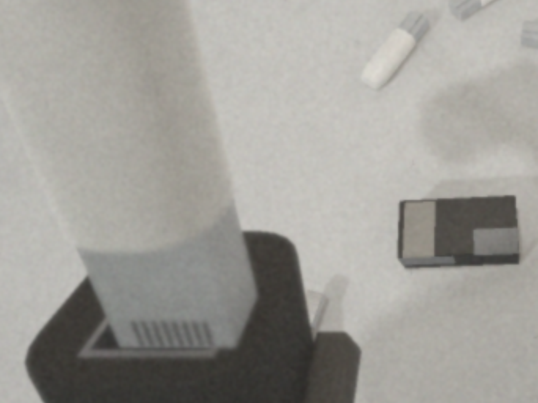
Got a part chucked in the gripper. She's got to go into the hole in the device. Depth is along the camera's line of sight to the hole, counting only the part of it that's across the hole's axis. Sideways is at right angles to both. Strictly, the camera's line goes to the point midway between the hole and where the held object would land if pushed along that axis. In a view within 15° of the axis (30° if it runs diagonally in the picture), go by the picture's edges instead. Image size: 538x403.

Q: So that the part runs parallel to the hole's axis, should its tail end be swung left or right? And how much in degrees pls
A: Right, 1 deg
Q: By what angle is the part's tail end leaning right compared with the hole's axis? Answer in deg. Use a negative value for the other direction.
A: -1
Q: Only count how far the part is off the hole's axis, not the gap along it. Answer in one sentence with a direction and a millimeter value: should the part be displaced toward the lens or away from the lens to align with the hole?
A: It should be displaced 1.8 mm away from the lens.
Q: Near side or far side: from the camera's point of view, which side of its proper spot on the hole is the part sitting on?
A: Near side
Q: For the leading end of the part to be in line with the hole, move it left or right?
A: Left
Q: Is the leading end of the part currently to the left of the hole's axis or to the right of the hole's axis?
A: Right
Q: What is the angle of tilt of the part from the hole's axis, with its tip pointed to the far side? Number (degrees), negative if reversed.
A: 1
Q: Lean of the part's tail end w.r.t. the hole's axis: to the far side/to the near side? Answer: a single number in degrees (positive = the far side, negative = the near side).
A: -1
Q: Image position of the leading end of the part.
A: (192, 321)
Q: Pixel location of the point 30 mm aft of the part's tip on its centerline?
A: (105, 61)
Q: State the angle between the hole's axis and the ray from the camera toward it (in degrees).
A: 48 deg
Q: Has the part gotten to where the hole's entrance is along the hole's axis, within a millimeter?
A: Yes
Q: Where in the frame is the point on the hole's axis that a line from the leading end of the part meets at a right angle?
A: (166, 320)
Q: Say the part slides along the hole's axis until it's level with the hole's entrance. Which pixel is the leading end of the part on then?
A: (193, 322)
